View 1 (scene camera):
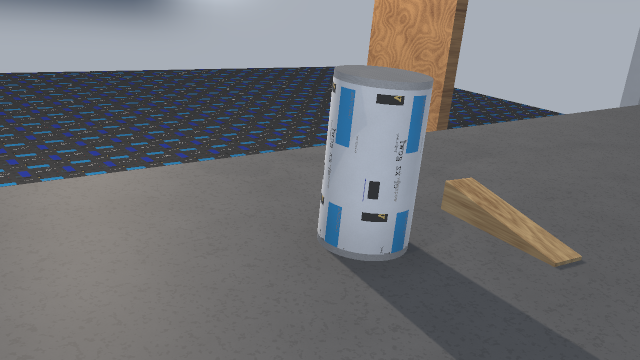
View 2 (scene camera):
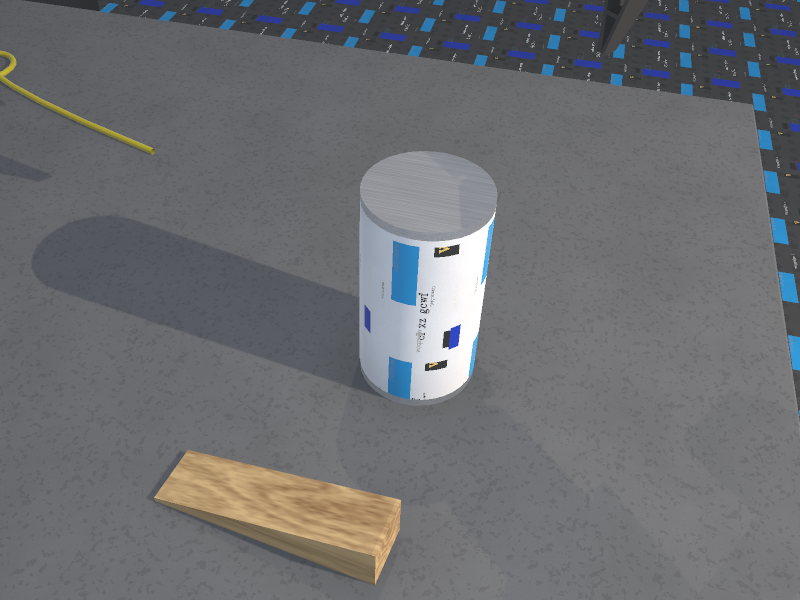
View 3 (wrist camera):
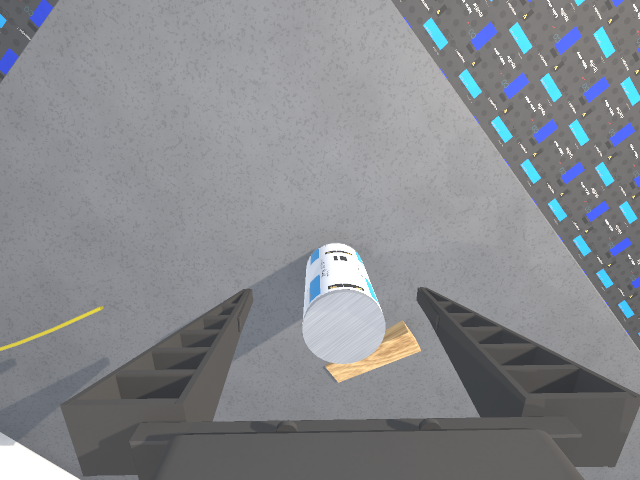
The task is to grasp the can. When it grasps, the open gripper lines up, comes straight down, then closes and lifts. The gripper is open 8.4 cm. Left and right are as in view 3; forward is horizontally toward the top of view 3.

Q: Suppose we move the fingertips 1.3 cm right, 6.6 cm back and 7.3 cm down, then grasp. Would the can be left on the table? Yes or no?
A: No

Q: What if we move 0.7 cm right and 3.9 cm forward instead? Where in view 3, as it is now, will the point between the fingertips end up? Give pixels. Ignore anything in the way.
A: [351, 220]

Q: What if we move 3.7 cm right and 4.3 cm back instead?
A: [400, 362]

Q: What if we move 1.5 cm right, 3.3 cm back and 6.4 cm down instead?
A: [349, 294]

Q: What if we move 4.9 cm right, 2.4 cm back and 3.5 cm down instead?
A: [406, 301]
